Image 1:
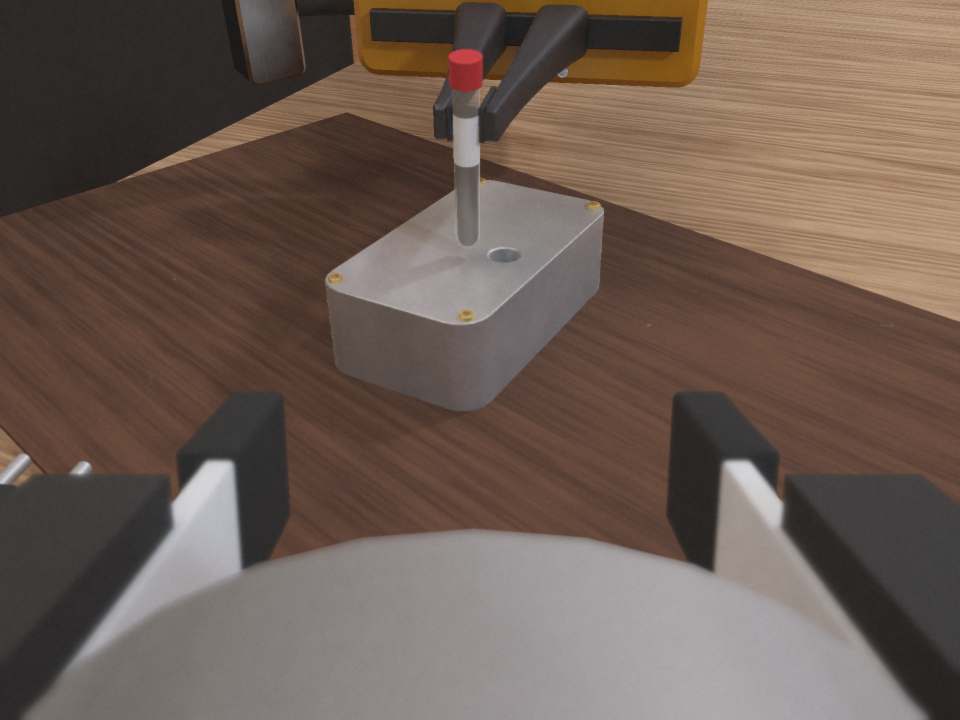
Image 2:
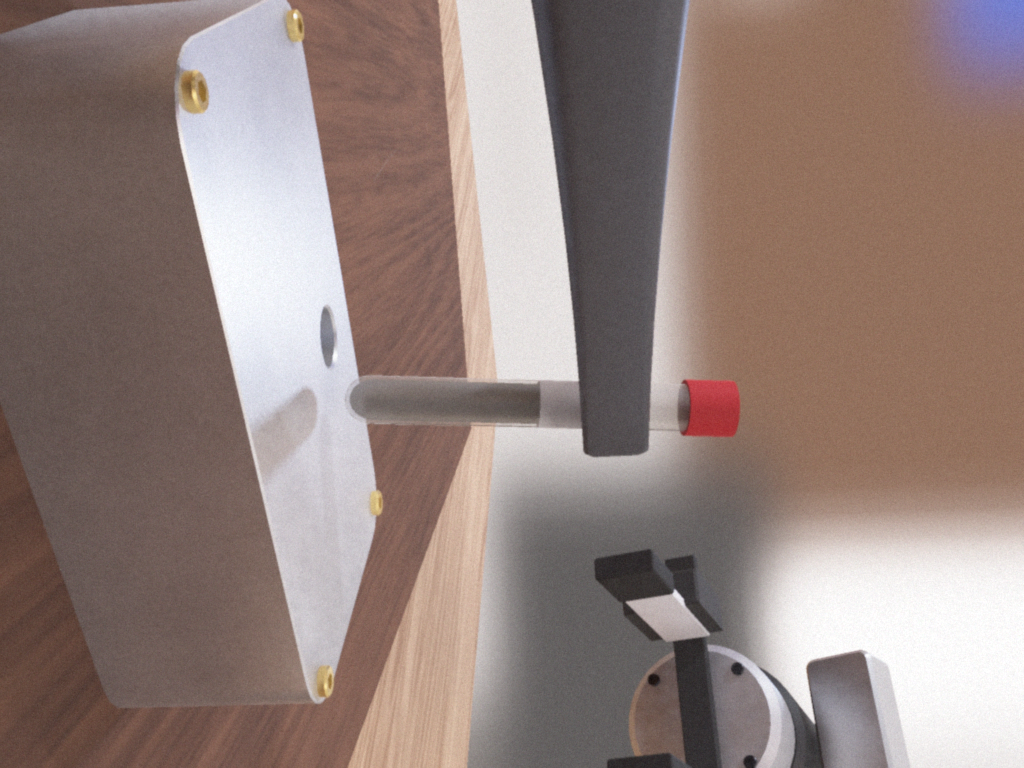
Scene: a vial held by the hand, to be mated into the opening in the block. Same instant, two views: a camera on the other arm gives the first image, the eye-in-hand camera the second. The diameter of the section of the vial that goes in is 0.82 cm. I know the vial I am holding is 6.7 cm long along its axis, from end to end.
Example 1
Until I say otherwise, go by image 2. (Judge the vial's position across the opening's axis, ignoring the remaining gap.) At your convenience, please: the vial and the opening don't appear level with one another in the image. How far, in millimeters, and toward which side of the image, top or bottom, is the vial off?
Toward the bottom, 10.7 mm
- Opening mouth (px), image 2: [328, 337]
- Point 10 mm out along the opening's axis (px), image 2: [385, 334]
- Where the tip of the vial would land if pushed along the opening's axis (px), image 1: [468, 256]
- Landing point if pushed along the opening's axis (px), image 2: [323, 399]
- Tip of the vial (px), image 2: [345, 398]
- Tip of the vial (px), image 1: [468, 246]
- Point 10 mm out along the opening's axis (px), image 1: [504, 227]
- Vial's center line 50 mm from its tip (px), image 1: [466, 110]
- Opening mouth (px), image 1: [504, 254]
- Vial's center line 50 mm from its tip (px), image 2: [636, 406]
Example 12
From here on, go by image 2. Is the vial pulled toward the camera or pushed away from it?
pulled
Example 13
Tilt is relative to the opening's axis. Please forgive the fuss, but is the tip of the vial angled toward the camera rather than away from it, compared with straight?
Yes
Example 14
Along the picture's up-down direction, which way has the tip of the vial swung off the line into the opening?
Upward
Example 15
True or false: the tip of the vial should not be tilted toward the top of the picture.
True
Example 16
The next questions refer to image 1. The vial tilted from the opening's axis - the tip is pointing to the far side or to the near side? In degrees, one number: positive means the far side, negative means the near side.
9
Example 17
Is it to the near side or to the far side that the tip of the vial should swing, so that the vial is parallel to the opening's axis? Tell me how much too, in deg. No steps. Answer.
Near side, 9°
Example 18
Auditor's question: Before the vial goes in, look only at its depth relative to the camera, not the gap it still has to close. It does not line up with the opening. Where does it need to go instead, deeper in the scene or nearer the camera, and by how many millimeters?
Deeper in the scene, 0.8 mm
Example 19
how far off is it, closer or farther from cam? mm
closer, 0.8 mm
